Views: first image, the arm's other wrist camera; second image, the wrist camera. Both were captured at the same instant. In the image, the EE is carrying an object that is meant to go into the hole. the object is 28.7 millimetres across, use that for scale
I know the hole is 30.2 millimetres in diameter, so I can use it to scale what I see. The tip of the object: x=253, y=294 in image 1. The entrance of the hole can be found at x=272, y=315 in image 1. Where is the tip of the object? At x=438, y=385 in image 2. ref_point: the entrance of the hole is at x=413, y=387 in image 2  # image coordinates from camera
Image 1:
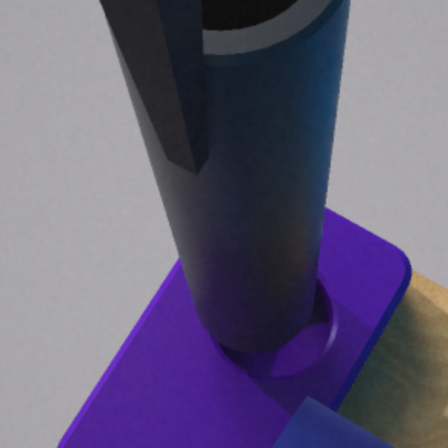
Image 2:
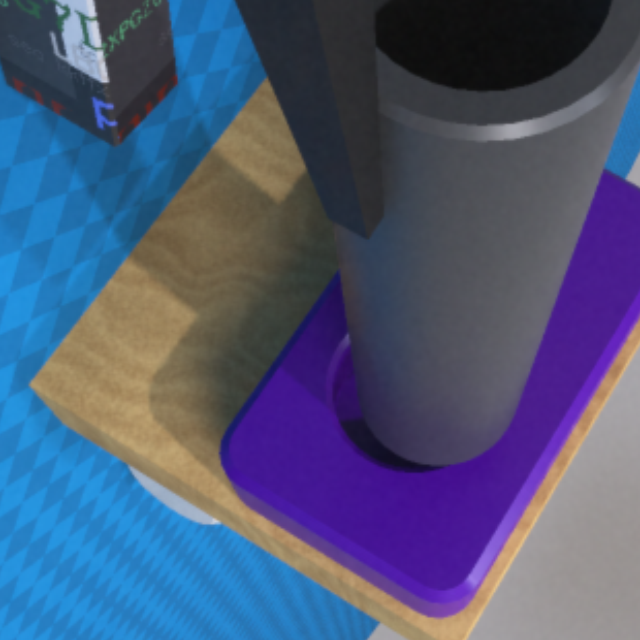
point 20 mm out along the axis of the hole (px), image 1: x=271, y=296
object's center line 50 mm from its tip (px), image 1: x=246, y=214
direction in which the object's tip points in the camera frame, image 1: [0.03, 0.34, 0.94]
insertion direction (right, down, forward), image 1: [0.03, 0.28, 0.96]
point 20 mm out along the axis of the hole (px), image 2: x=414, y=350
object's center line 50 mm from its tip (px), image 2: x=448, y=291
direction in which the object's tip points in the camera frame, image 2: [-0.03, 0.29, 0.96]
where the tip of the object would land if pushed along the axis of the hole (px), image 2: x=436, y=403
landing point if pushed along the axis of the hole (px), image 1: x=255, y=304

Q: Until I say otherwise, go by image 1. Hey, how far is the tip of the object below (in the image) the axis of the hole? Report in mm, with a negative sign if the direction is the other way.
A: -3

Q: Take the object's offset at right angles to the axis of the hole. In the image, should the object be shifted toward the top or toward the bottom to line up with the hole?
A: Toward the bottom

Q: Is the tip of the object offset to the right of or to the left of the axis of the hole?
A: left

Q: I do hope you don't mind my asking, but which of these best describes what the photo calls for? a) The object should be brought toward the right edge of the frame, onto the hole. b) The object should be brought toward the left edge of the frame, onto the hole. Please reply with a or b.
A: a

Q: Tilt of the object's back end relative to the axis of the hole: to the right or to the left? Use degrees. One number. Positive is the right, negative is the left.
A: 0

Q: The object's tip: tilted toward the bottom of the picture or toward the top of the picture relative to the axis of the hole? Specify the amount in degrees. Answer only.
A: down, 3 deg

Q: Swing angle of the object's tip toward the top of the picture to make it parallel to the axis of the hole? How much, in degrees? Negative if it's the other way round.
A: 3

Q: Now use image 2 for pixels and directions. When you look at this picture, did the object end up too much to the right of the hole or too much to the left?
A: right

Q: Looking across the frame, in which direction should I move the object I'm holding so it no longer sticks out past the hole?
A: To the left.
